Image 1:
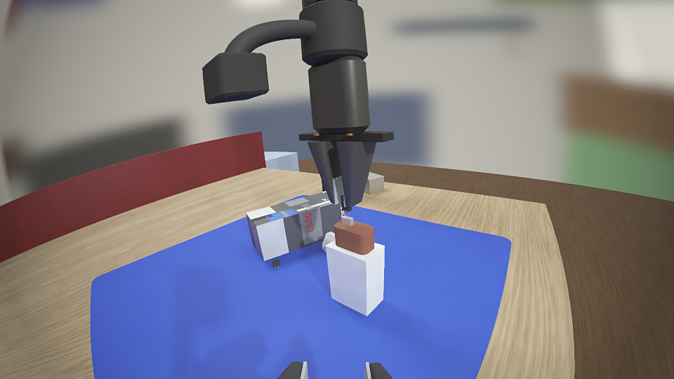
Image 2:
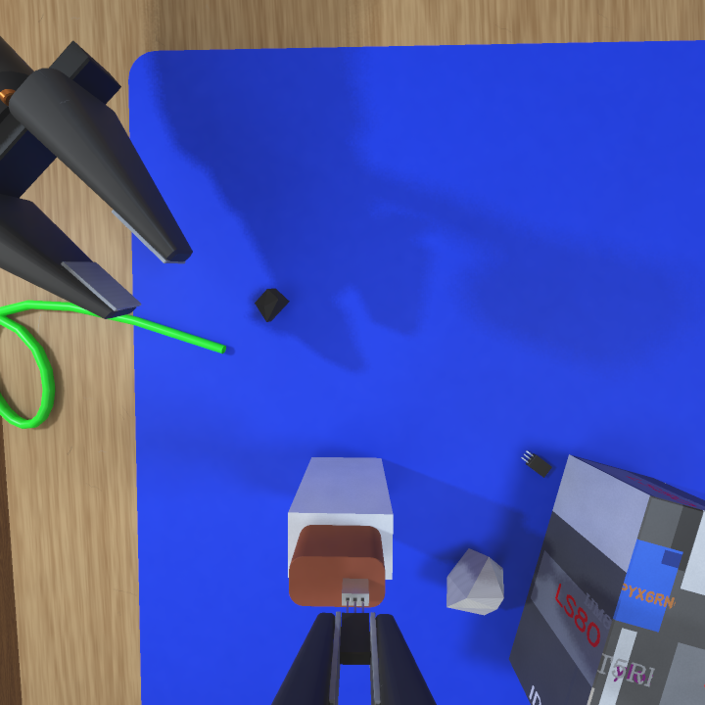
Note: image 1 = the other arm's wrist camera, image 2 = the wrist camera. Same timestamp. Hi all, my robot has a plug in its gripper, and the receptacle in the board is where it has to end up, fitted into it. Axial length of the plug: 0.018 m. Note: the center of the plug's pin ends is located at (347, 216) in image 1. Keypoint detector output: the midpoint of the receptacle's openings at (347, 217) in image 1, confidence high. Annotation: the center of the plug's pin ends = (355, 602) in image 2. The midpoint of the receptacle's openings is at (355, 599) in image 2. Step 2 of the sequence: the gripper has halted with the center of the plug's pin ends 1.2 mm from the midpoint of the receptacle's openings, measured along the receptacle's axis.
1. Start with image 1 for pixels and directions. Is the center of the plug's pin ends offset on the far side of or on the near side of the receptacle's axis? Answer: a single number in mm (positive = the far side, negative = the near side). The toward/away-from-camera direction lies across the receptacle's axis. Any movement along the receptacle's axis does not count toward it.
-0.1
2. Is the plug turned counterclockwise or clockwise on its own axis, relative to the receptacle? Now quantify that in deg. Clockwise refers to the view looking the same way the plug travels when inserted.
0 deg
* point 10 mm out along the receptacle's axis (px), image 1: (346, 206)
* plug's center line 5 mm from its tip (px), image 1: (346, 211)
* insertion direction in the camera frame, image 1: [0.08, 0.95, 0.29]
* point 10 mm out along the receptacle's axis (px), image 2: (354, 627)
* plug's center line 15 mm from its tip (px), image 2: (355, 646)
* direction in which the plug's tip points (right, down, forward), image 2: [0.00, -0.02, 1.00]
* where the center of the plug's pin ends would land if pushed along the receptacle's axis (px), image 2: (355, 599)
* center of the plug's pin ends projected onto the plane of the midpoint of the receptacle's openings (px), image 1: (347, 217)
